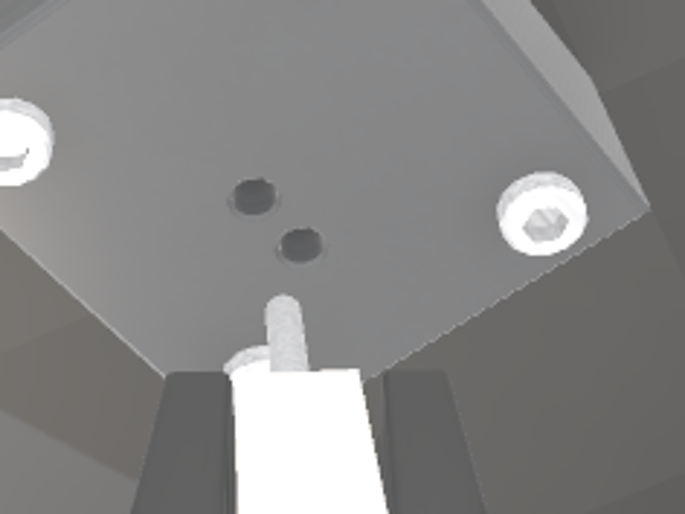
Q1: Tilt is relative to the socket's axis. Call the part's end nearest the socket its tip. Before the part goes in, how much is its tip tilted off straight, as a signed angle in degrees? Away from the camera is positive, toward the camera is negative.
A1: +15°

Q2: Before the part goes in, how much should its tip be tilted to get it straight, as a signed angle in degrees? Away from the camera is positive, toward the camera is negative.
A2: -15°

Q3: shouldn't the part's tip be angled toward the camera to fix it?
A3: yes

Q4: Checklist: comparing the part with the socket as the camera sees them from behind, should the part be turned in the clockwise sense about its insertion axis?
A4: No
